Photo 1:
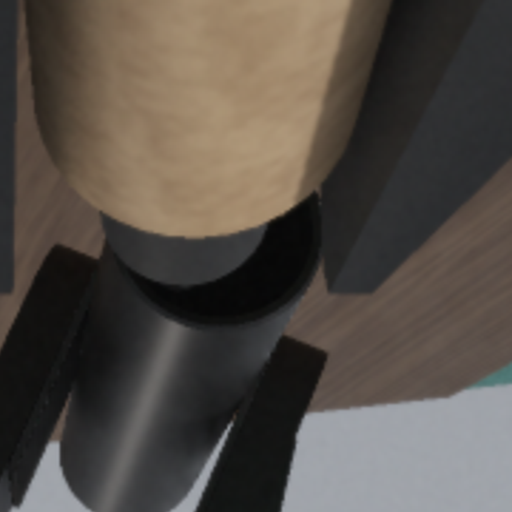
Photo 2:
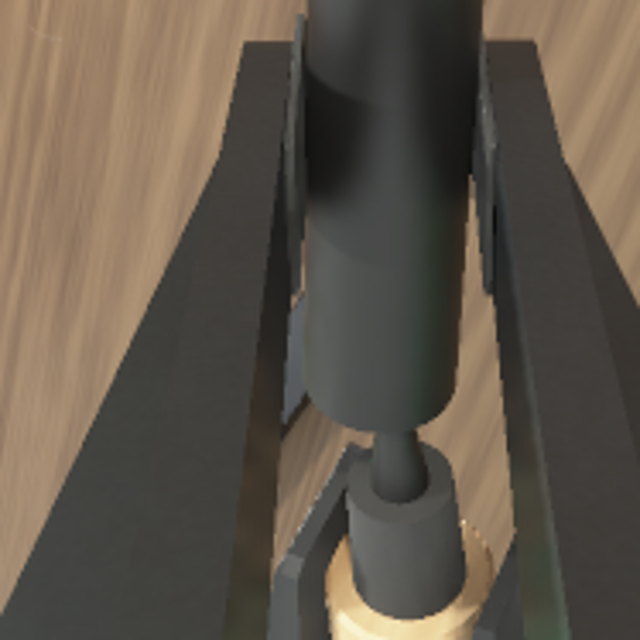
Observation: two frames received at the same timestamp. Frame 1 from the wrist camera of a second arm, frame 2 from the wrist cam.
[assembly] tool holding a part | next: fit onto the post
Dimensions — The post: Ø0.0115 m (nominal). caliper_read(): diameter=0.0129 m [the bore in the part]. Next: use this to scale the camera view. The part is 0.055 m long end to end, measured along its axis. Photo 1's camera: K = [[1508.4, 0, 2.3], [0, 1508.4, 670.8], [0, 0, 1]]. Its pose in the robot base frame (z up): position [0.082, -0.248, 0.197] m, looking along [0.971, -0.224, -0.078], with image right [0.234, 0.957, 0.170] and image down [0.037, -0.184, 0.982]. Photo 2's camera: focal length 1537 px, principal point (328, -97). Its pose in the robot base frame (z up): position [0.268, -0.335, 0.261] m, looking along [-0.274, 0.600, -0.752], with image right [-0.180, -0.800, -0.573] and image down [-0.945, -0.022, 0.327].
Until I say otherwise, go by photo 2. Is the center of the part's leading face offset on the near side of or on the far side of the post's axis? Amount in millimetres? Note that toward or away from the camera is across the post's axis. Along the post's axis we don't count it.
4.2 mm to the far side
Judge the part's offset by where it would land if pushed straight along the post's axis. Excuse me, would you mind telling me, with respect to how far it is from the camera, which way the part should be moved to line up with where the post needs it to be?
Nearer the camera
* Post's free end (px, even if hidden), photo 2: (393, 415)
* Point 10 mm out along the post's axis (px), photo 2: (385, 335)
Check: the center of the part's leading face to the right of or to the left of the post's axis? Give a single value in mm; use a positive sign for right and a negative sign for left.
-1.0
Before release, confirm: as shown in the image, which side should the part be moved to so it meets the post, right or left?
Right
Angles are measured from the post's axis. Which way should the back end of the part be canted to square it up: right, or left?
It should be canted left.
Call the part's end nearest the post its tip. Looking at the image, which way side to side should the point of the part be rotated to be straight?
Right
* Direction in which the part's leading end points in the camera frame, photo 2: [-0.01, 0.88, 0.47]
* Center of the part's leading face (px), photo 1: (218, 226)
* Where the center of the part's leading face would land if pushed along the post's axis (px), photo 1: (219, 220)
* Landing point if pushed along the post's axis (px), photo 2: (380, 384)
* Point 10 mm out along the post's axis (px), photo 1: (173, 326)
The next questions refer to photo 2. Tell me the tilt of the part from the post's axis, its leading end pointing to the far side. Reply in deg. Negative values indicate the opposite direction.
1
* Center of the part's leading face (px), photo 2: (379, 377)
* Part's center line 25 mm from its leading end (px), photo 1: (169, 353)
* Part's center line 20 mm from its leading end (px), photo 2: (386, 212)
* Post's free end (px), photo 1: (178, 266)
